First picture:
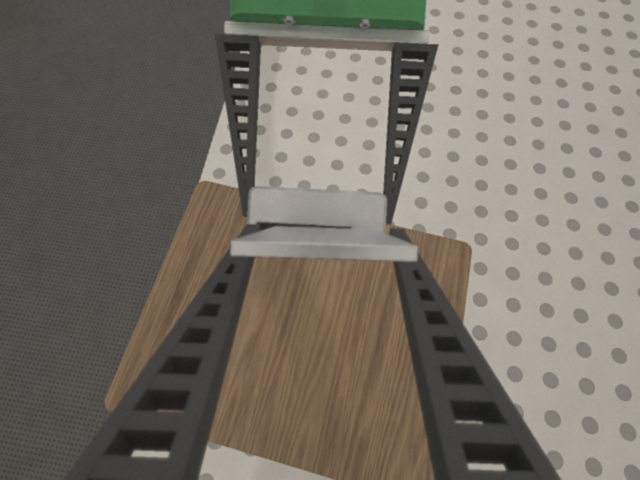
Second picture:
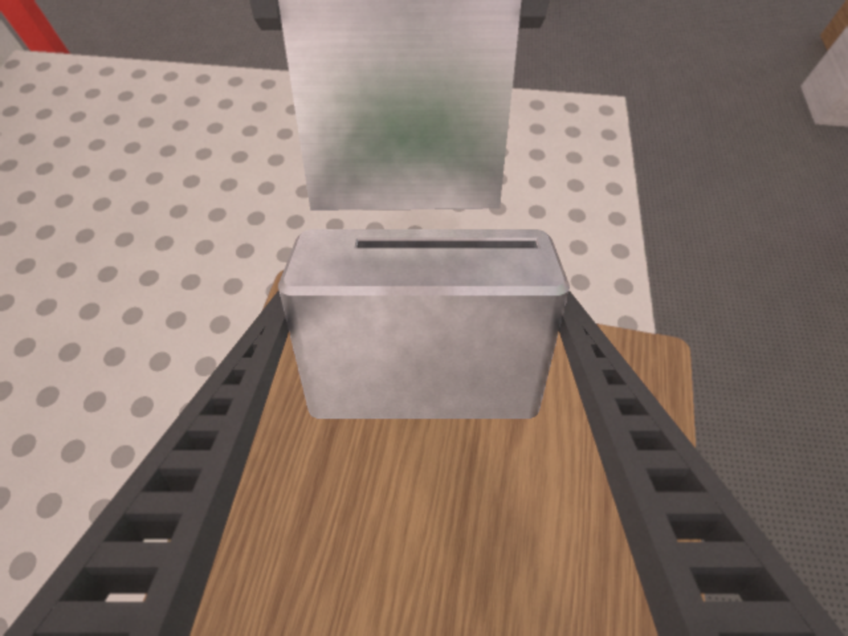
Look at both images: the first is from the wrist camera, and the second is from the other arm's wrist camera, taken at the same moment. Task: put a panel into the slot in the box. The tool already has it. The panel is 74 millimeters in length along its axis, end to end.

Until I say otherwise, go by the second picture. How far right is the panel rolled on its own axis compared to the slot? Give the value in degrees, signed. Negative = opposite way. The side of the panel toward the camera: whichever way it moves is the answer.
1

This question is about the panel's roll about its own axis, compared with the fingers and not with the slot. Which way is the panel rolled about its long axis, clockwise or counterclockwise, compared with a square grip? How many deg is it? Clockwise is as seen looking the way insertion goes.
0°

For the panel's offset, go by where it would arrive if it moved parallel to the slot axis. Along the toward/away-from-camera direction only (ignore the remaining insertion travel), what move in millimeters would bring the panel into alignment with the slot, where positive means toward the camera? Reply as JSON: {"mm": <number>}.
{"mm": 1}

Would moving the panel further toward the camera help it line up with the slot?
Yes

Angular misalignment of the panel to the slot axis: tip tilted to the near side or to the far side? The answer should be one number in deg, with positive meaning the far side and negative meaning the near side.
-4

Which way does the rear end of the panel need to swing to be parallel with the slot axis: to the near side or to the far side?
Near side
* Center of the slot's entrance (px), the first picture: (303, 228)
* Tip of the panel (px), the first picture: (325, 231)
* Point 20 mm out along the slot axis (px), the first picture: (300, 228)
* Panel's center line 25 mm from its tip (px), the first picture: (324, 236)
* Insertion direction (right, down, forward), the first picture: [0.01, -0.02, 1.00]
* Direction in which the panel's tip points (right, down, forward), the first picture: [0.02, -0.08, 1.00]
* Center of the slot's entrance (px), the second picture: (447, 243)
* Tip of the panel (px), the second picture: (405, 206)
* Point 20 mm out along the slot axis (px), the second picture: (450, 162)
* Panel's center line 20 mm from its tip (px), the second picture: (403, 115)
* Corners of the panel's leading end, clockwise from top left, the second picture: (312, 204), (497, 202), (499, 209), (310, 210)
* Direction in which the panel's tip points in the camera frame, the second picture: [0.00, 0.80, 0.60]
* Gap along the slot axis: 9 mm
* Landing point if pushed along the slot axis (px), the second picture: (406, 241)
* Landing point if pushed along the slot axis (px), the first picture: (325, 231)
